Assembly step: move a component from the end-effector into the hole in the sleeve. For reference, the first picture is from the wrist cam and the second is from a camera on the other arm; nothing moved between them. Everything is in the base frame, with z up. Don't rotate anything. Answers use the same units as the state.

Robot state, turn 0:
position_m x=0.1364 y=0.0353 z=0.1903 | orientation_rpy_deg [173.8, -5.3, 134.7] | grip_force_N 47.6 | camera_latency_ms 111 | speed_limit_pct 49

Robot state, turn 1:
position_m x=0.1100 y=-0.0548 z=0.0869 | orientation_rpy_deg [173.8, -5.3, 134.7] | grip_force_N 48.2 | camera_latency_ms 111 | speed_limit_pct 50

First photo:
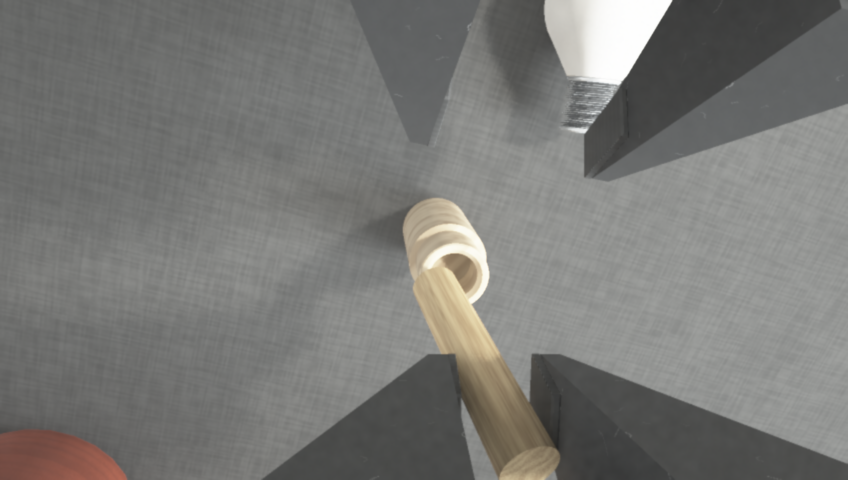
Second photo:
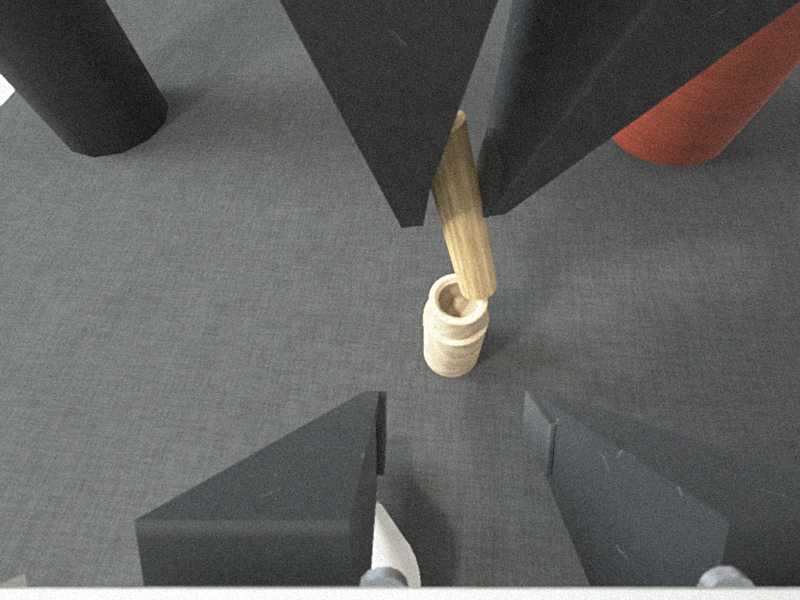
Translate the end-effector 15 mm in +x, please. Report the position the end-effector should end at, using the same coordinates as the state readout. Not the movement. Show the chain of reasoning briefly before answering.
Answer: Now at x=0.1100 y=-0.0548 z=0.0869
Move by x=0.0150 y=0.0000 z=0.0000
x: 0.1100 + 0.0150 = 0.1250
y: -0.0548 + 0.0000 = -0.0548
z: 0.0869 + 0.0000 = 0.0869
=> x=0.1250 y=-0.0548 z=0.0869
